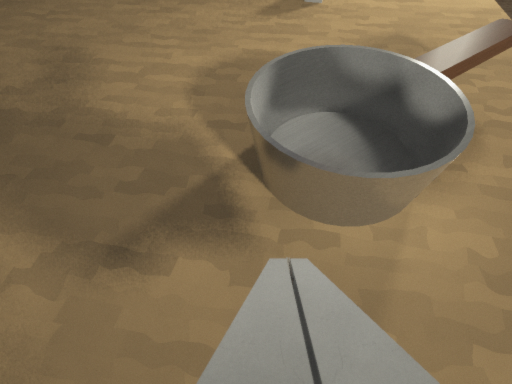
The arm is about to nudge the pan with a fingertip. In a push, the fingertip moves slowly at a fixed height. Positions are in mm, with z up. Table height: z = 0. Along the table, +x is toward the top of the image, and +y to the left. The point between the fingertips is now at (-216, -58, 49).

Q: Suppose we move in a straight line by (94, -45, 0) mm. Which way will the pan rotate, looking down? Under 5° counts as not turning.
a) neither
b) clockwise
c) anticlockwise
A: a

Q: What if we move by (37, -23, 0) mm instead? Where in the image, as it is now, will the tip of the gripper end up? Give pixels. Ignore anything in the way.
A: (331, 191)

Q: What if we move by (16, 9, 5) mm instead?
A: (264, 223)
